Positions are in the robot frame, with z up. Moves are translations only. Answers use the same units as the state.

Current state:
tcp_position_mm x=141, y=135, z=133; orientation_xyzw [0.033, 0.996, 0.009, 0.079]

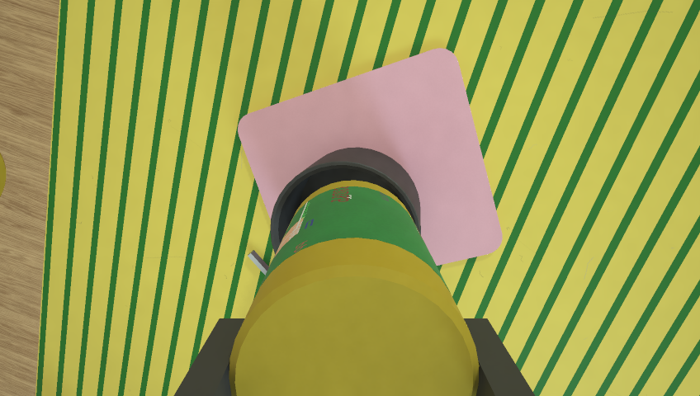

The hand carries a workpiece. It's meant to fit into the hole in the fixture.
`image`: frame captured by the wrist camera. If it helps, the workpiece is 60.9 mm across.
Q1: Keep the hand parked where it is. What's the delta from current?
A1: x=0, y=0, z=0
